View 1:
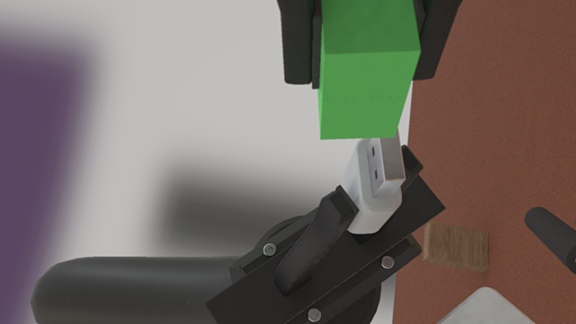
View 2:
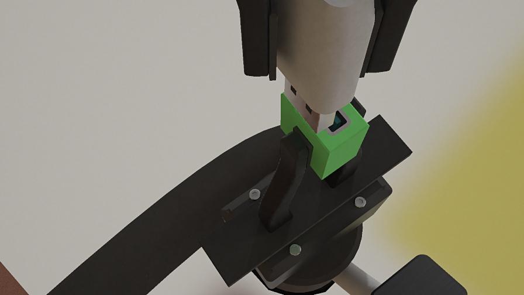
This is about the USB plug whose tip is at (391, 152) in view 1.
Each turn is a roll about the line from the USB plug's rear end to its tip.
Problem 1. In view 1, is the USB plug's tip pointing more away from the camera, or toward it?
Toward
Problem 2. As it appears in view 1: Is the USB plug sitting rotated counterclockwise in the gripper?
No
